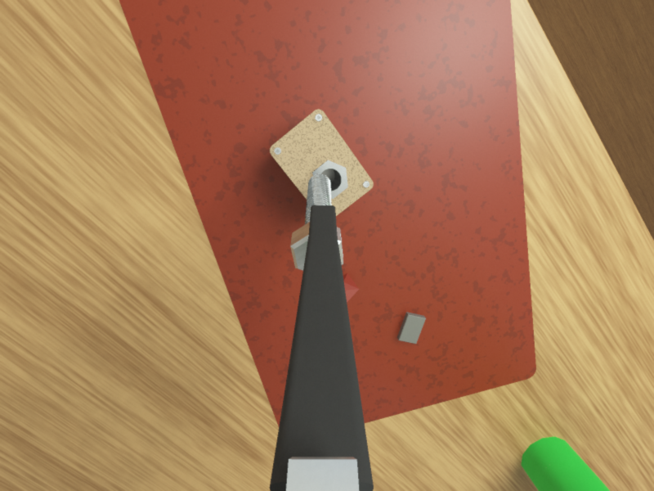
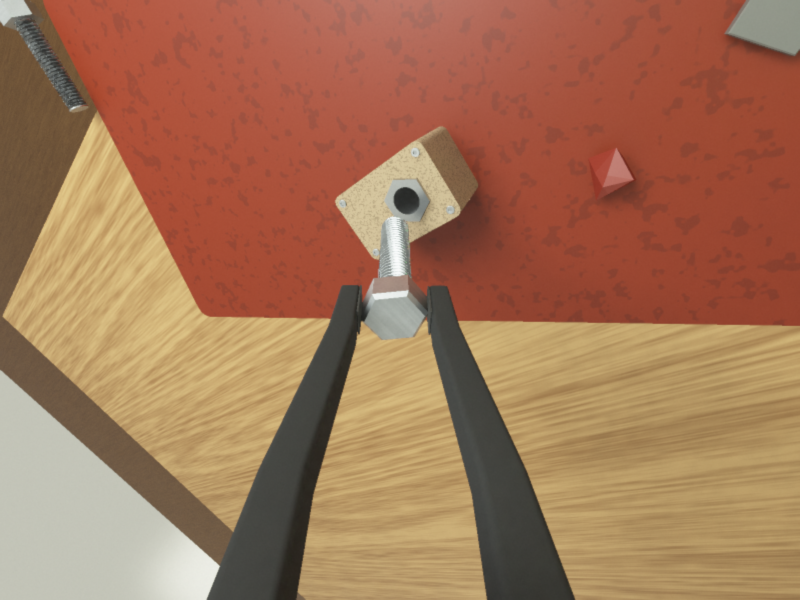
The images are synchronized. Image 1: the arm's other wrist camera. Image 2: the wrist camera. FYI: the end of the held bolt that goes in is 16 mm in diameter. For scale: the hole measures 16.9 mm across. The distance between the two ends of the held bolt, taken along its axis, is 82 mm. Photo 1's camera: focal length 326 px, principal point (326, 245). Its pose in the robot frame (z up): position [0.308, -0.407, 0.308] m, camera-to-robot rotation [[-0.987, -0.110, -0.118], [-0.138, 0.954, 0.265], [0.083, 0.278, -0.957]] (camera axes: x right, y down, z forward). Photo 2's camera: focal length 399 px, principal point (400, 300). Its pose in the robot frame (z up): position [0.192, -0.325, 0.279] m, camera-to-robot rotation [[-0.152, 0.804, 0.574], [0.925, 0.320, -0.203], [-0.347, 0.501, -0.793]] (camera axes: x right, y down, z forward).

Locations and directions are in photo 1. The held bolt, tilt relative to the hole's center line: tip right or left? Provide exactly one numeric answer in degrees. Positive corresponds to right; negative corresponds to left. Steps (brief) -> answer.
Tip at (319, 183)
20 mm back along its center line: (319, 197)
If it were straight, that would be at (321, 186)
The difference has a component of 2.2 px left
At about 1.55 px/mm, that's 2.2 / 1.55 = 1.4 mm
Its tail end leans asin(1.4 / 20) = 4° that way, so its tip points right
So: 4
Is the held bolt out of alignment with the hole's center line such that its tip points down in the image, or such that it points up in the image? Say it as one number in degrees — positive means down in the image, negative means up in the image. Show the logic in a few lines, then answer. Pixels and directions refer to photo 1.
Tip at (319, 183)
20 mm back along its center line: (319, 197)
If it were straight, that would be at (321, 186)
The difference has a component of 11.0 px down in the image
At about 1.56 px/mm, that's 11.0 / 1.56 = 7.1 mm
Its tail end leans asin(7.1 / 20) = 21° that way, so its tip points up in the image
So: -21
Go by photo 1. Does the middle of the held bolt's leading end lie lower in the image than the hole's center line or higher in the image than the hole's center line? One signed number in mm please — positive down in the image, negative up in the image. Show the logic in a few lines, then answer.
Tip at (319, 183), hole at (330, 179)
Gap along the axis ≈ 20.6 mm
Pushed straight in, it lands at (317, 181)
Its miss has a component of 1.1 px down in the image
Scale that way ≈ 1.34 px/mm
Offset = 1.1 / 1.34 = 0.8 mm
So: 0.8
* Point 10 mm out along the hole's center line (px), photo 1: (331, 181)
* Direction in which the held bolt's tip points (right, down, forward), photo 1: [-0.01, -0.60, 0.80]
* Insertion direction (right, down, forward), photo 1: [-0.08, -0.28, 0.96]
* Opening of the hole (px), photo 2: (406, 201)
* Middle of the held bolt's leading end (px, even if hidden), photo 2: (395, 228)
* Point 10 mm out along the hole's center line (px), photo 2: (400, 206)
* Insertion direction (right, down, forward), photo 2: [0.35, -0.50, 0.79]
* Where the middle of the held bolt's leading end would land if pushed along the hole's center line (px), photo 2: (407, 216)
